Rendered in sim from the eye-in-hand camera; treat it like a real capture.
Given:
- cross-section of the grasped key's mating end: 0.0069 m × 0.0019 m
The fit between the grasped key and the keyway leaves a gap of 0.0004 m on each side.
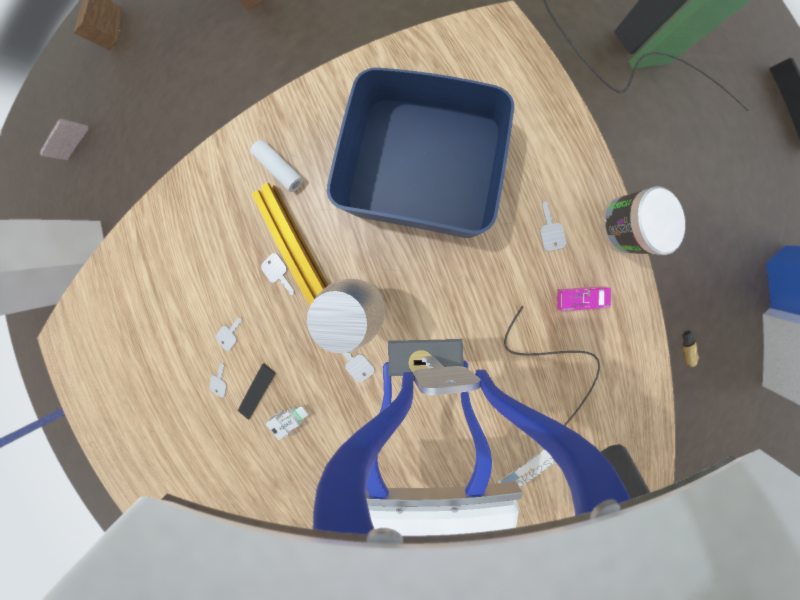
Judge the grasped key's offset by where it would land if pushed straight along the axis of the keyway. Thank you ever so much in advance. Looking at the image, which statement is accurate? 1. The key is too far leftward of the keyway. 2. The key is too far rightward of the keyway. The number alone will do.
2
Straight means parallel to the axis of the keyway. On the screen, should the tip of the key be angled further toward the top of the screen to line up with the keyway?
No
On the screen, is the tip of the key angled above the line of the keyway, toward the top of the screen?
Yes
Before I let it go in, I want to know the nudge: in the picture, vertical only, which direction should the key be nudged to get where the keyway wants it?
Down
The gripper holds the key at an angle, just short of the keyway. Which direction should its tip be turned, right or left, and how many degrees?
Right, 12.3 degrees
